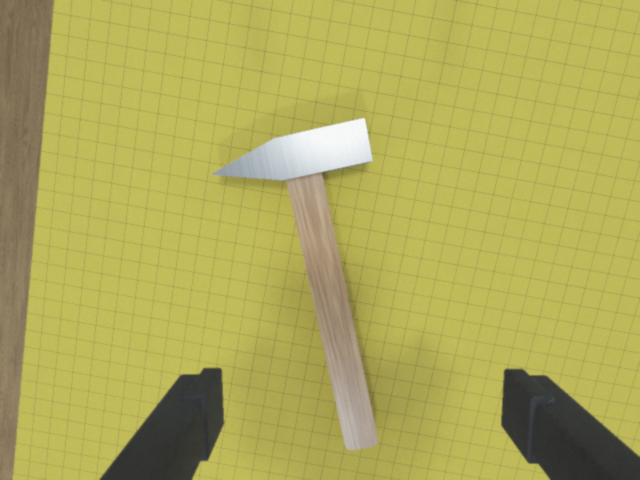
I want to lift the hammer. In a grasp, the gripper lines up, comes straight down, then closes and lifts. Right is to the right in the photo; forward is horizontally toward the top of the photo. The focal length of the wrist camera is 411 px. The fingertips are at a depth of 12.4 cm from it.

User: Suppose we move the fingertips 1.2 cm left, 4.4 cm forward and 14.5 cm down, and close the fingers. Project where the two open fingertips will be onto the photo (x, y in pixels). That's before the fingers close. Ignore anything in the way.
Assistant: (259, 215) and (390, 215)

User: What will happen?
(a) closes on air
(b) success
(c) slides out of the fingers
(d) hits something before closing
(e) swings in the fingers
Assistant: b
